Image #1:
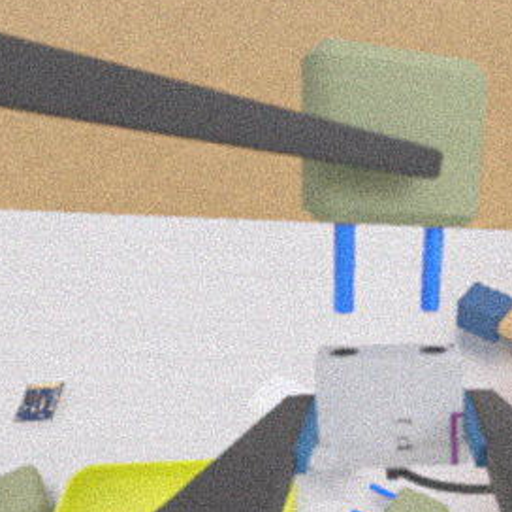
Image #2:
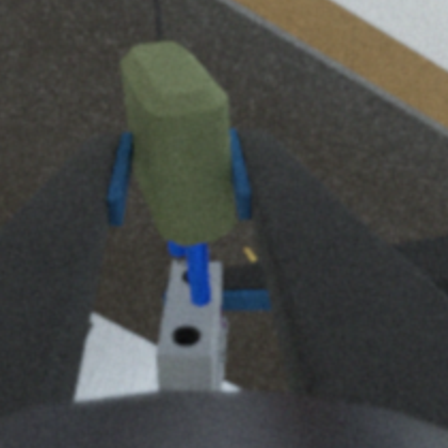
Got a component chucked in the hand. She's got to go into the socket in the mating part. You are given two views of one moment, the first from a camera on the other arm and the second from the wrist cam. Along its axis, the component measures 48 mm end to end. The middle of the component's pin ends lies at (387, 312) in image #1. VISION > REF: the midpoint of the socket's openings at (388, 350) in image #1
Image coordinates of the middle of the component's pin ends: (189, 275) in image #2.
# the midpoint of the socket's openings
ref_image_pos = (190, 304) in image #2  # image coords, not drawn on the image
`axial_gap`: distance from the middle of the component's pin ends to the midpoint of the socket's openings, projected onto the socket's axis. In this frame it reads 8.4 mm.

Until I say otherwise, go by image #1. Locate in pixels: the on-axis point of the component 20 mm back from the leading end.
(391, 212)
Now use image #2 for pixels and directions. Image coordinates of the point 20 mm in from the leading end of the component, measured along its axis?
(181, 195)
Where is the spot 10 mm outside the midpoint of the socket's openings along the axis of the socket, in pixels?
(189, 269)
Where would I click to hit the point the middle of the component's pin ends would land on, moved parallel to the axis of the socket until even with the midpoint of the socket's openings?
(190, 304)
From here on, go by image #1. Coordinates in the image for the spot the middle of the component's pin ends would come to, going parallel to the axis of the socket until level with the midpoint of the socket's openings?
(388, 350)
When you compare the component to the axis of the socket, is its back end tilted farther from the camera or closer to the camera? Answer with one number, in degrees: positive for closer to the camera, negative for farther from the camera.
-4
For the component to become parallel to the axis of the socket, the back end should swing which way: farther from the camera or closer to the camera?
Closer
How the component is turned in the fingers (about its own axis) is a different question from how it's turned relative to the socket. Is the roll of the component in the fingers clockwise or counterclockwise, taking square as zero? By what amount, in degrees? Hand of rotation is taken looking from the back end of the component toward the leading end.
14° counterclockwise
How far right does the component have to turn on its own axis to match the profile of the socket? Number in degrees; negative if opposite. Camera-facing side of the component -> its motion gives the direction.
-20
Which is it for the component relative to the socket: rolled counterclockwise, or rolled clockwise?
Counterclockwise
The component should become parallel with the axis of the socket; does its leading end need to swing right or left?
Right
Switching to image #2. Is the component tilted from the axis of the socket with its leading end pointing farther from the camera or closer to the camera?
Closer
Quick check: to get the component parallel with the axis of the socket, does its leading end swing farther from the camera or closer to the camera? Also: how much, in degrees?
4° farther
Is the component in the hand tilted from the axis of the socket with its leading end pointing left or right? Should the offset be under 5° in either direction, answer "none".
none
